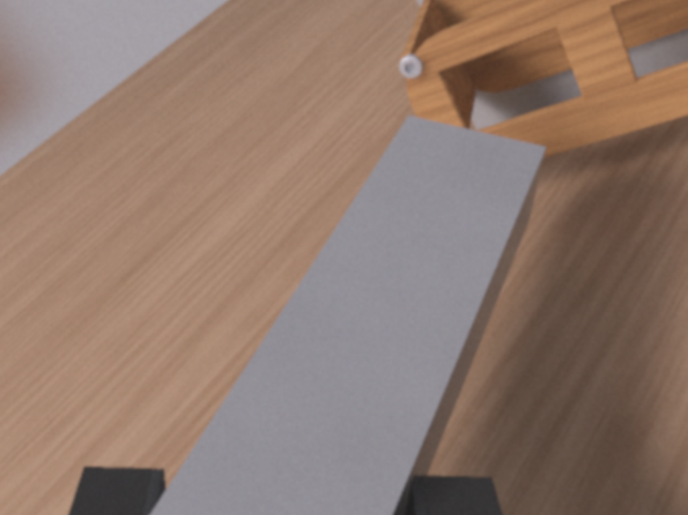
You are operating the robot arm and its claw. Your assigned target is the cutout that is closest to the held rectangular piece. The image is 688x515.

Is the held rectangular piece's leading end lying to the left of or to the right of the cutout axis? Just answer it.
left
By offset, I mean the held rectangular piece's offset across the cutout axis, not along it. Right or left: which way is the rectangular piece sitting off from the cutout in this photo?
left
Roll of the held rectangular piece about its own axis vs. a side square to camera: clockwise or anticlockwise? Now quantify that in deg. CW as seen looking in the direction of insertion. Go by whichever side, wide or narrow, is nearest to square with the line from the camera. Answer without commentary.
anticlockwise, 14.6°
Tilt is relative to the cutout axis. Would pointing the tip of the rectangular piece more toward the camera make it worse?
Yes
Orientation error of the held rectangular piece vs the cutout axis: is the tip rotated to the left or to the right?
right
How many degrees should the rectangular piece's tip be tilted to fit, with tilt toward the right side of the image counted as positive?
-11.0°
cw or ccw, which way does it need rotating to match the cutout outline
ccw
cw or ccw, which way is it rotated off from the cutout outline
cw
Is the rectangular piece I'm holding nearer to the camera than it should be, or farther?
It's farther than it should be.
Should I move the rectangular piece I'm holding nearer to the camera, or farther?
I should move it nearer.
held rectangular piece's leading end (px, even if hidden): (471, 164)
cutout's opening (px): (510, 85)
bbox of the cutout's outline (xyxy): [439, 28, 583, 136]
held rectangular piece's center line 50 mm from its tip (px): (401, 300)
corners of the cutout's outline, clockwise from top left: (439, 72), (556, 28), (583, 99), (469, 136)
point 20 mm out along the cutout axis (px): (506, 118)
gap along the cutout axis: 41.3 mm
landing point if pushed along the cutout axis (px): (484, 91)
